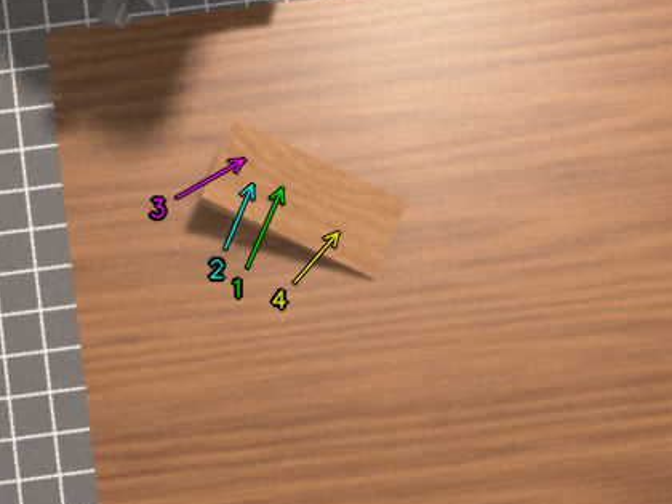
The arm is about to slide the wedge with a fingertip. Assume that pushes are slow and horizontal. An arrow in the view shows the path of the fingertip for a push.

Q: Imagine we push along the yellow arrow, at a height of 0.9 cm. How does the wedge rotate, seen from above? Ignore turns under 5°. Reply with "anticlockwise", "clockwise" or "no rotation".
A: anticlockwise
